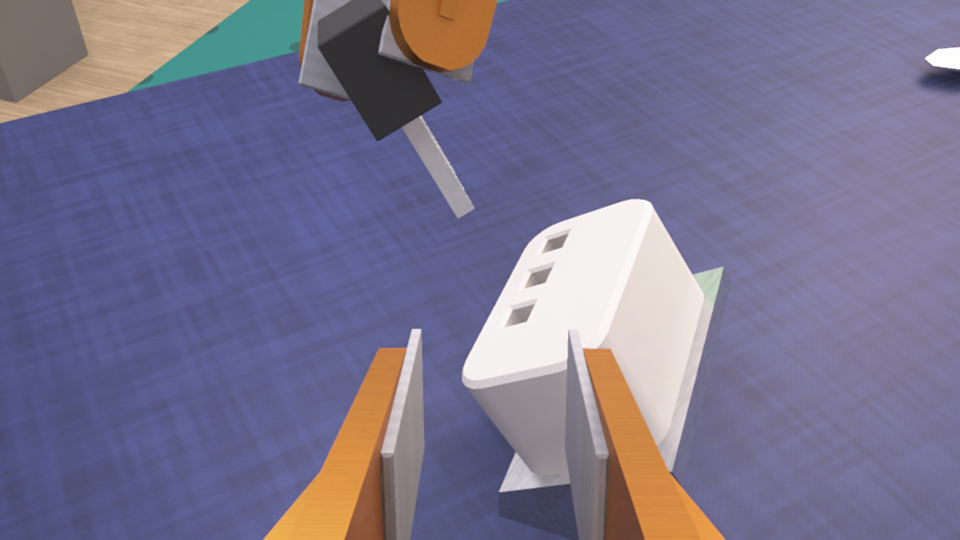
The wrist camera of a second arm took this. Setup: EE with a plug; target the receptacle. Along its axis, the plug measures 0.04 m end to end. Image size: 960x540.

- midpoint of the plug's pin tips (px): (455, 192)
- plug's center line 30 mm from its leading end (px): (375, 60)
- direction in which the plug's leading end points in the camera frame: [0.48, 0.78, 0.40]
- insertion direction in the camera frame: [0.53, 0.75, 0.39]
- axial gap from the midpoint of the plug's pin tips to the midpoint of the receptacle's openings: 24.0 mm
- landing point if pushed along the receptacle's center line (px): (517, 282)
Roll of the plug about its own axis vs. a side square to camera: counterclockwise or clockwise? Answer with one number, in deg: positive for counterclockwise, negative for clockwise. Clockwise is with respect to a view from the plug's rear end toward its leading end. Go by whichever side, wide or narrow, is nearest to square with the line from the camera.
-1
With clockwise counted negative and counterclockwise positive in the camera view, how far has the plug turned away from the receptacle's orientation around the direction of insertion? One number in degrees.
+36°
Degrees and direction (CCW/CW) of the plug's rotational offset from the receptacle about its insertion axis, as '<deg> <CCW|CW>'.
36 CCW
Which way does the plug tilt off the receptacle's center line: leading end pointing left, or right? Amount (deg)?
left, 3°
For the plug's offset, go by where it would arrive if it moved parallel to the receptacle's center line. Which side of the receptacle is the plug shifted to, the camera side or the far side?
The far side, 2.6 mm.
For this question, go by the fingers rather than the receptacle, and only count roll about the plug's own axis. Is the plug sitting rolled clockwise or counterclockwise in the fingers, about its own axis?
clockwise
